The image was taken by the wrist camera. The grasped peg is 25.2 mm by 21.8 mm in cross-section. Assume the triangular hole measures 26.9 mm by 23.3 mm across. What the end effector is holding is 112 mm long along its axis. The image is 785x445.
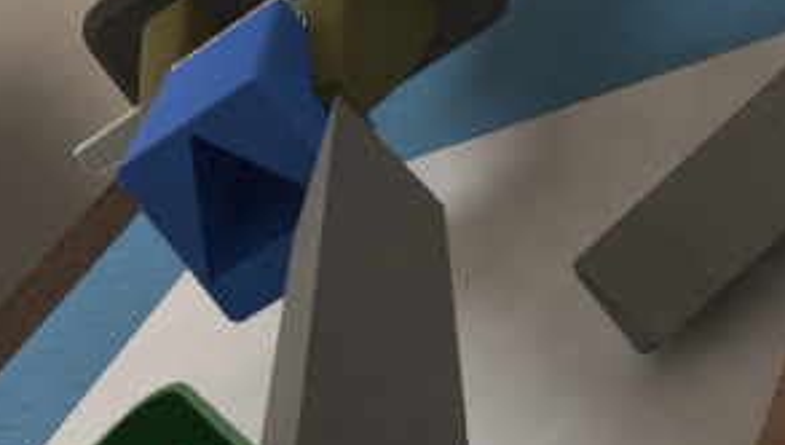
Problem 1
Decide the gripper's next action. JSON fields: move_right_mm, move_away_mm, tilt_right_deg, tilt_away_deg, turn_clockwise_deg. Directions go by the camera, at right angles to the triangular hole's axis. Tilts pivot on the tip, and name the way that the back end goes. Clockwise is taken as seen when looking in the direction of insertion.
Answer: {"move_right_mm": -17.5, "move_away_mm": 9.9, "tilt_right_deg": 0, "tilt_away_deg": 0, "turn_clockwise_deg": -21}
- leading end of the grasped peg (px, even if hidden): [358, 177]
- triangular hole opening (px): [245, 207]
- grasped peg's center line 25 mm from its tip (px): [355, 236]
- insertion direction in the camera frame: [0.01, -0.49, 0.87]
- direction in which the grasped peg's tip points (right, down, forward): [0.01, -0.49, 0.87]
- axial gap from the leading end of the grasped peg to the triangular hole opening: 3 mm
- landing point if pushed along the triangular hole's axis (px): [359, 169]
